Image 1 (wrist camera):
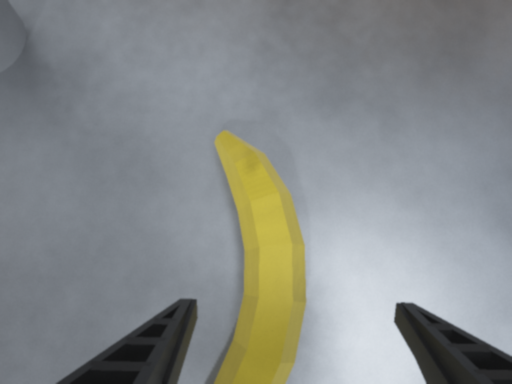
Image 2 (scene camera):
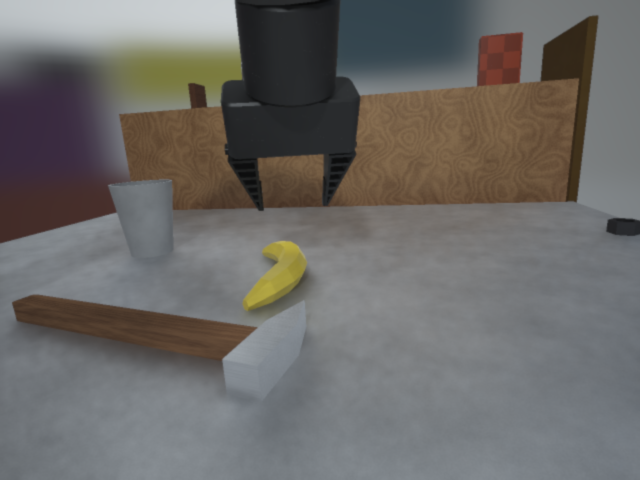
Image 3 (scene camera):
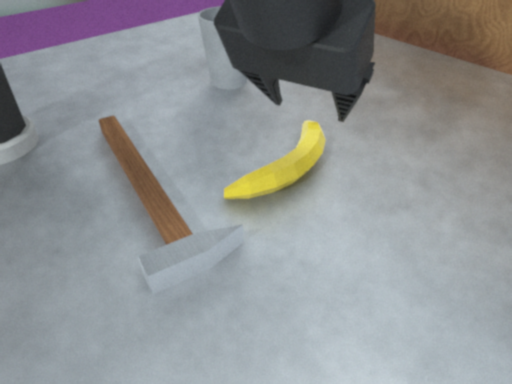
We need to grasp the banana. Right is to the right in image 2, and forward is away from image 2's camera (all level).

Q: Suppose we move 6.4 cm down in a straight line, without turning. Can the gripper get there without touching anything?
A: Yes
